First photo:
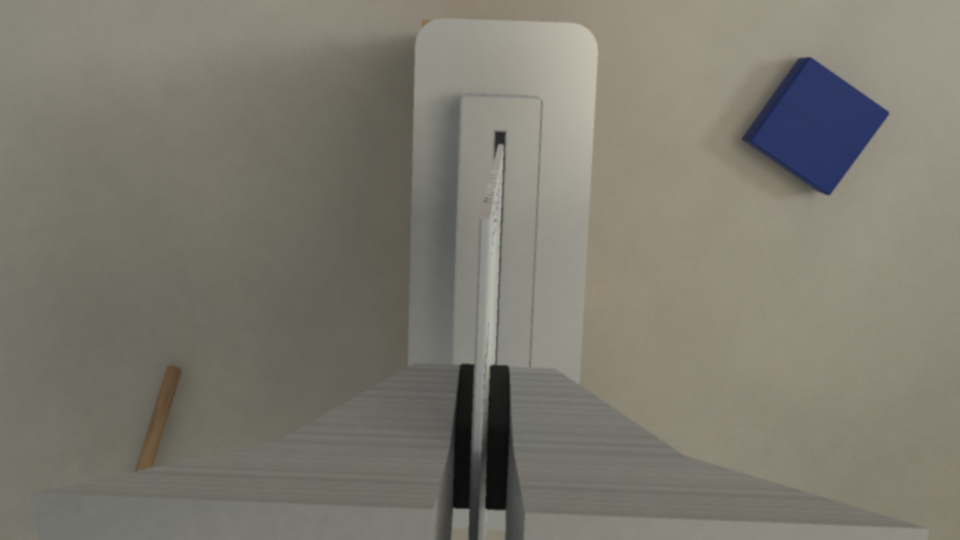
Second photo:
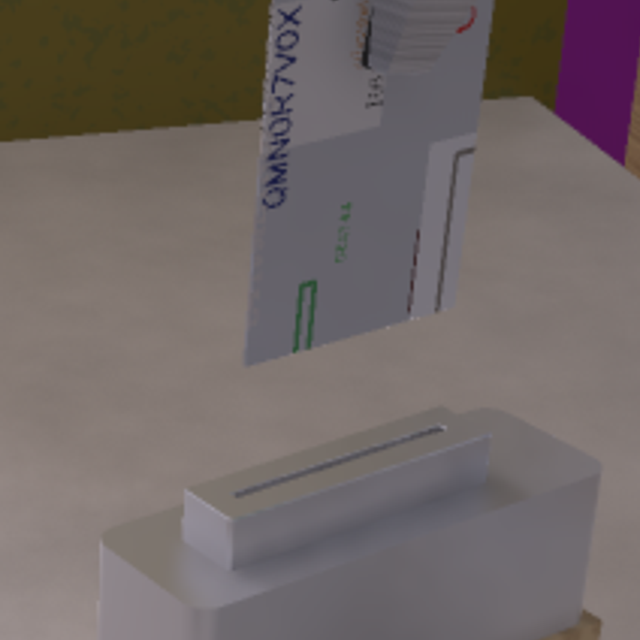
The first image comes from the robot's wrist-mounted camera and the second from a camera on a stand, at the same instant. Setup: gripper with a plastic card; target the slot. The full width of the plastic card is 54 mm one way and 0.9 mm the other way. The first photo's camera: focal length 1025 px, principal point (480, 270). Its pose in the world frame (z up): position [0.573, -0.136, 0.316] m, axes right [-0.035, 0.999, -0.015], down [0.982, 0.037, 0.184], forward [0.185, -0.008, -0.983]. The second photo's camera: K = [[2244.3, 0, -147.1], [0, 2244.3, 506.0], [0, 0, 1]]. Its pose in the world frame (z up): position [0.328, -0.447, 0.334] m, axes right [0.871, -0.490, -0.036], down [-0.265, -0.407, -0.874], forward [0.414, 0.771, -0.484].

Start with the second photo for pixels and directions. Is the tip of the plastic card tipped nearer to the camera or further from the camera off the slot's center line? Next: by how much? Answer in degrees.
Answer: 0°

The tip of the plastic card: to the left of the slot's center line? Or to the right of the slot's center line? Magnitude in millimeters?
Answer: 0 mm

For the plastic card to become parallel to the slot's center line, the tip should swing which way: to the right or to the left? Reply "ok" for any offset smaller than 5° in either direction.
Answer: ok

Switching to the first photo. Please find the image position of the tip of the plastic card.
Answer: (495, 300)

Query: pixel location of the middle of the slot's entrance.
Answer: (495, 270)

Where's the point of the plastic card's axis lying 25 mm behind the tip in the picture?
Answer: (491, 337)

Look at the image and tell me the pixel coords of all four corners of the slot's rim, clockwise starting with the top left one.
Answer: (495, 133), (505, 133), (495, 401), (484, 400)

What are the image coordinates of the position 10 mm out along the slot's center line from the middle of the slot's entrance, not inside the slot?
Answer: (495, 280)

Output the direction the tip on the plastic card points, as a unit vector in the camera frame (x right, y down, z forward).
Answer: [0.04, -0.19, 0.98]

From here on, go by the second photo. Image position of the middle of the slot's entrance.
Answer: (341, 460)

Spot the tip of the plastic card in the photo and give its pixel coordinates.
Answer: (351, 336)

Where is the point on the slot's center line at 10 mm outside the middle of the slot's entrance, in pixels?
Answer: (344, 416)

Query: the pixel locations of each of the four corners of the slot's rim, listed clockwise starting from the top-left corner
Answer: (232, 492), (438, 425), (445, 428), (238, 496)

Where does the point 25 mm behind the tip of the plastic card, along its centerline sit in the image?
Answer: (363, 220)

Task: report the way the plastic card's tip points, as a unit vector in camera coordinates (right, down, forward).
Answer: [0.02, 0.87, 0.50]

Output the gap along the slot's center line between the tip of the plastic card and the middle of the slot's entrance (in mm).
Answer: 28 mm

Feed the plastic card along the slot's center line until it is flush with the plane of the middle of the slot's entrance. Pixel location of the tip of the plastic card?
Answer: (341, 460)

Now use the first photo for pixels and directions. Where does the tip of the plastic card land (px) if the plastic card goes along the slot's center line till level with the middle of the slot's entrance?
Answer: (495, 270)
